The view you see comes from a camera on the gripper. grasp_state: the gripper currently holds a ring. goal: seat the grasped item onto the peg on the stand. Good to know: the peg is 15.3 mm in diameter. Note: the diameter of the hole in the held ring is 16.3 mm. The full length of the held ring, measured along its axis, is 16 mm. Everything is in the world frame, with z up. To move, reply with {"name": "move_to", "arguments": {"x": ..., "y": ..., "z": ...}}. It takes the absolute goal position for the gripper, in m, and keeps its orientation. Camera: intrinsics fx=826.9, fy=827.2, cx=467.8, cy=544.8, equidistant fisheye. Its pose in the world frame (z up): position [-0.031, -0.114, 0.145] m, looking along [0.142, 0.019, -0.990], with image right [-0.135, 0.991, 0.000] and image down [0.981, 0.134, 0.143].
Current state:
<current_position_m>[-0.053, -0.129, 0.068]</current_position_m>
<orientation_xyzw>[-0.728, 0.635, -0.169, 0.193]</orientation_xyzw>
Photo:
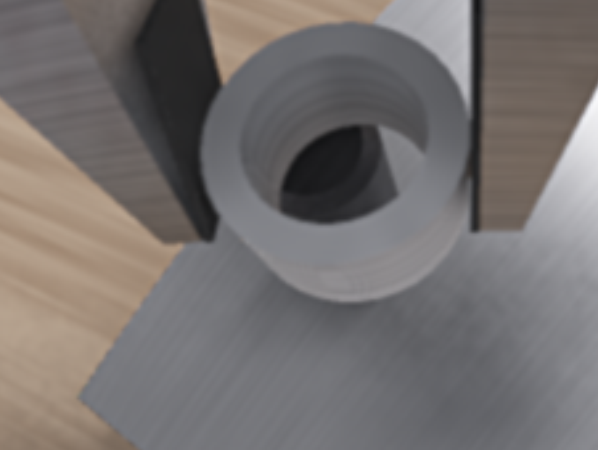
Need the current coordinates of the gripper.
[-0.053, -0.129, 0.068]

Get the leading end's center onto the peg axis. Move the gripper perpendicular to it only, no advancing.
{"name": "move_to", "arguments": {"x": -0.059, "y": -0.135, "z": 0.068}}
